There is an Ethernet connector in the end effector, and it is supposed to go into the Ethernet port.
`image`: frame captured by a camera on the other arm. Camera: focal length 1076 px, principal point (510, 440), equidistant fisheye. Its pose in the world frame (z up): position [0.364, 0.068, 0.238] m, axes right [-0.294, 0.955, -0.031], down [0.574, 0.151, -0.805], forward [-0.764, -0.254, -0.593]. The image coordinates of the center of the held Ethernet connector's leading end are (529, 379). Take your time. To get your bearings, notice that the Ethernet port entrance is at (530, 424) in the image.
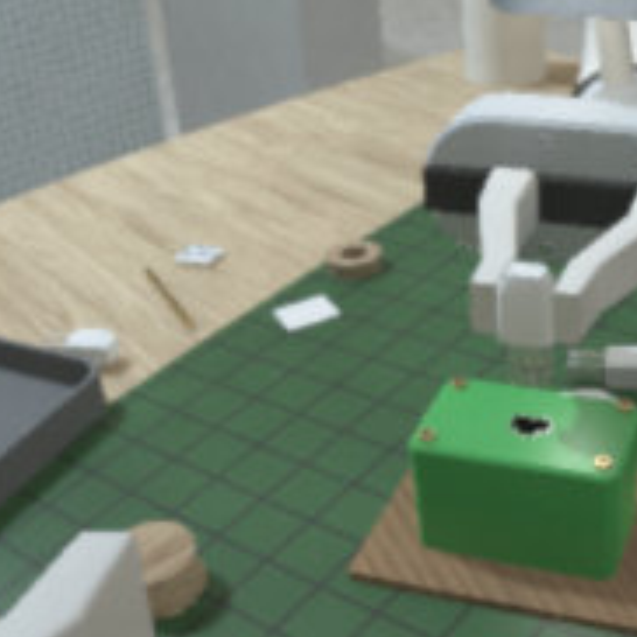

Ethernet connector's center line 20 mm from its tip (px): (528, 321)
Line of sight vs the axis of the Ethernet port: 54 degrees
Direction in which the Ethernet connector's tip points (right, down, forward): [0.03, 0.80, 0.59]
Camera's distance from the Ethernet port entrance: 33.2 cm
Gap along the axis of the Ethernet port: 16.8 mm
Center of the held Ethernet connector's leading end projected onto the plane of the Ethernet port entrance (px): (530, 424)
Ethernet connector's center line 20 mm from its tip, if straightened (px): (528, 321)

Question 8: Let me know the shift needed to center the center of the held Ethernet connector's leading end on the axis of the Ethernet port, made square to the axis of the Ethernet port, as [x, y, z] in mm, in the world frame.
[-0.1, -0.1, 0.0]

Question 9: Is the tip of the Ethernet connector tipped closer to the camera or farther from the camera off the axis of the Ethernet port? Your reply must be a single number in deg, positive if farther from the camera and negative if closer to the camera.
0

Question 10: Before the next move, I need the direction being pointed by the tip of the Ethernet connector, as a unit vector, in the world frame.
[0.00, 0.00, -1.00]

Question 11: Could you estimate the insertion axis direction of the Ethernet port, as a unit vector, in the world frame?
[0.00, 0.00, -1.00]

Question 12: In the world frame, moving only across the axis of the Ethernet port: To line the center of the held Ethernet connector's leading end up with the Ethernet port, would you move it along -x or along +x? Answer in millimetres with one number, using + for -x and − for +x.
+0.1

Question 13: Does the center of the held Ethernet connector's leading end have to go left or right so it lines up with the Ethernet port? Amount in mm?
0.1 mm left

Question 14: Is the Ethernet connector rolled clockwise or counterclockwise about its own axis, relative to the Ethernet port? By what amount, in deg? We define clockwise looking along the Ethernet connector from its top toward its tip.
Unclear from this view: probably between 18 degrees clockwise and 20 degrees counterclockwise. I'd look again from closer, or from another side.
